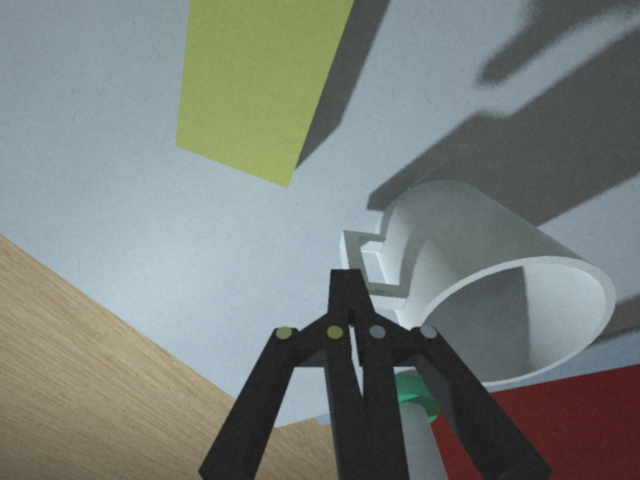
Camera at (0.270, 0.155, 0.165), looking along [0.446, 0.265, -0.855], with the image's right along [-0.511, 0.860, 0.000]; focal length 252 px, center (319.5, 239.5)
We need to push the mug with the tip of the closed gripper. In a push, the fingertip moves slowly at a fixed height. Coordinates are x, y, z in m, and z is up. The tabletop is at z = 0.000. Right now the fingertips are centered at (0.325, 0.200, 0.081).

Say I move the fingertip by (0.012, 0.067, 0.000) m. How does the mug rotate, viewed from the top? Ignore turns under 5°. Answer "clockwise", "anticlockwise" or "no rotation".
anticlockwise
